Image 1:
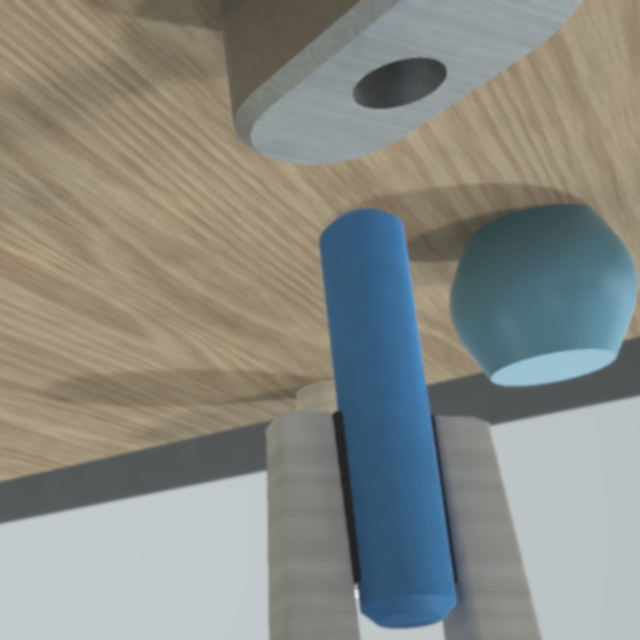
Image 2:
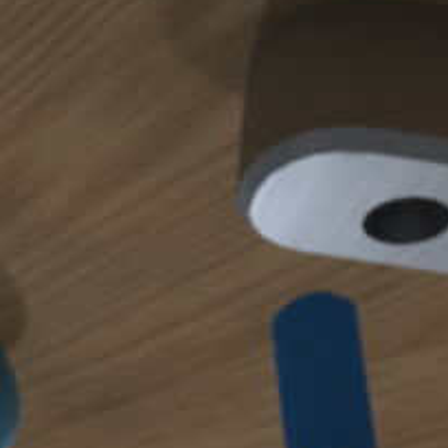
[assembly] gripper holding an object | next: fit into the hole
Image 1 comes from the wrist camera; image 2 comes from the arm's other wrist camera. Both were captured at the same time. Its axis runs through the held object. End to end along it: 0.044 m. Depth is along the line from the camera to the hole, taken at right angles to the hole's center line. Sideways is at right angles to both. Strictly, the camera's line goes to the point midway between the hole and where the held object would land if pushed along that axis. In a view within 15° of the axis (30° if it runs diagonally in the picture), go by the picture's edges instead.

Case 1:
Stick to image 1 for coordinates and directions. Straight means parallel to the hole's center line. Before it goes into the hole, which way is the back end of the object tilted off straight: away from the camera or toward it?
The back end is tilted 10.6° toward the camera.
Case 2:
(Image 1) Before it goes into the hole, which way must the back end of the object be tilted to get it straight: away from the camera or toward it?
The back end must be tilted 10.6° away from the camera.
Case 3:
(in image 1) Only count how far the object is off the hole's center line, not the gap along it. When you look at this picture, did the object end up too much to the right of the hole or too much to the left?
left
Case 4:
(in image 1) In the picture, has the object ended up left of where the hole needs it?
Yes
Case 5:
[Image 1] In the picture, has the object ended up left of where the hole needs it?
Yes
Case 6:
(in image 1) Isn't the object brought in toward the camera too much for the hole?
No
